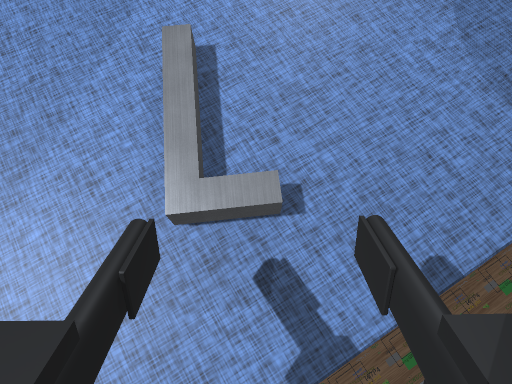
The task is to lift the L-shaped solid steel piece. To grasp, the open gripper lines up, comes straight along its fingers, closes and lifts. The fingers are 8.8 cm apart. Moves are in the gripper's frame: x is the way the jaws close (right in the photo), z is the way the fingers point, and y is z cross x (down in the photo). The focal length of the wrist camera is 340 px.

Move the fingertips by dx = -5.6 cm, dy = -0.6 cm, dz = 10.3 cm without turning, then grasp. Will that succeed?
No
